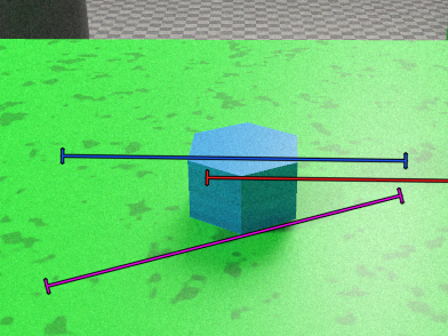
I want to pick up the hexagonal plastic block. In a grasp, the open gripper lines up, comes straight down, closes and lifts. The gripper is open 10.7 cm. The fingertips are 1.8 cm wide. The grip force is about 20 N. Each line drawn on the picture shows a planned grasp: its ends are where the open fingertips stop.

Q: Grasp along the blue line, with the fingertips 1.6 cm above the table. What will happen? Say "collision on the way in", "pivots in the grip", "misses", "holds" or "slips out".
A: holds
